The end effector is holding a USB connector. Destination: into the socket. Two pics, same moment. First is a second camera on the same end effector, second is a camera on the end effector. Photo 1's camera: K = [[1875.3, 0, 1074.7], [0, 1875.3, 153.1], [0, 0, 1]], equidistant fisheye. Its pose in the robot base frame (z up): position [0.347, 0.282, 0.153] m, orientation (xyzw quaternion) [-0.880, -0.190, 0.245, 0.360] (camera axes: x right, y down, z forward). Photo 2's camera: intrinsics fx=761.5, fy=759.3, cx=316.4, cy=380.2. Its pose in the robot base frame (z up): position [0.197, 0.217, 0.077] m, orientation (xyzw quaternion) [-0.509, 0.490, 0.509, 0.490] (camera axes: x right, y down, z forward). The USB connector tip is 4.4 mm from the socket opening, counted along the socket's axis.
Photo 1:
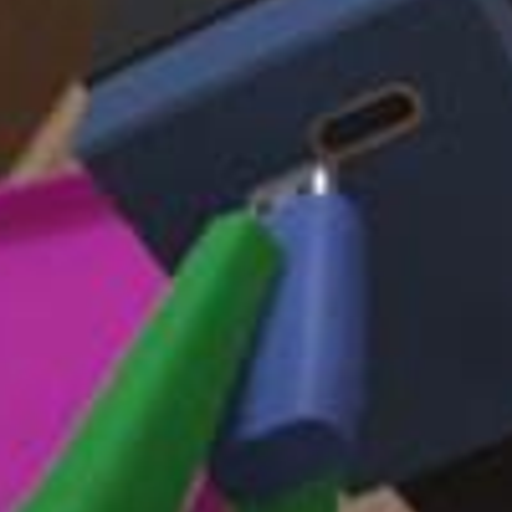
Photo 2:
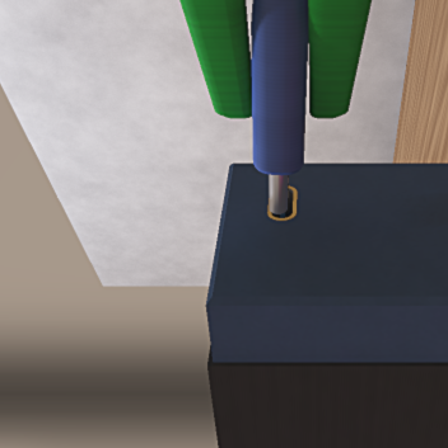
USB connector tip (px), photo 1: [293, 183]
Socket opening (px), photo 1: [366, 122]
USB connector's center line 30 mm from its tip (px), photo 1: [275, 456]
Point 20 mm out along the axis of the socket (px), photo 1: [355, 275]
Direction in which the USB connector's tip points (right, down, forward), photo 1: [-0.27, -0.59, 0.76]
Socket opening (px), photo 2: [282, 202]
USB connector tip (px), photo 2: [278, 199]
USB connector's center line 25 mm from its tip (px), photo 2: [281, 10]
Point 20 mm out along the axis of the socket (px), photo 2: [277, 68]
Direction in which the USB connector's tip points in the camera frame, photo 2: [-0.04, 0.72, 0.69]
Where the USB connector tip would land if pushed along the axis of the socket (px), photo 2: [279, 226]
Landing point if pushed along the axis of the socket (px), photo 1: [297, 152]
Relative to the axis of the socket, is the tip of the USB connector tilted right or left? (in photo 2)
Left
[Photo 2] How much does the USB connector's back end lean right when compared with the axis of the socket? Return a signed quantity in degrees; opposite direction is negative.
3
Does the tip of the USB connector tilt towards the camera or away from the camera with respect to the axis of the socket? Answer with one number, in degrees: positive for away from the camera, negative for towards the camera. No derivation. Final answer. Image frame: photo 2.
0
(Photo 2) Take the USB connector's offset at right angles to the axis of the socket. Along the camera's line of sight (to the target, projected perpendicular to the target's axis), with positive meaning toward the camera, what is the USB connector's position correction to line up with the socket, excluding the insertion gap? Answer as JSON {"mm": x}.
{"mm": -6.5}
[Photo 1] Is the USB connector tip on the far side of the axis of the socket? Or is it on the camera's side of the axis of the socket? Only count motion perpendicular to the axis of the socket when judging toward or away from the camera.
Far side
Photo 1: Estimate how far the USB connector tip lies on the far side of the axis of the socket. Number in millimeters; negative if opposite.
3.7
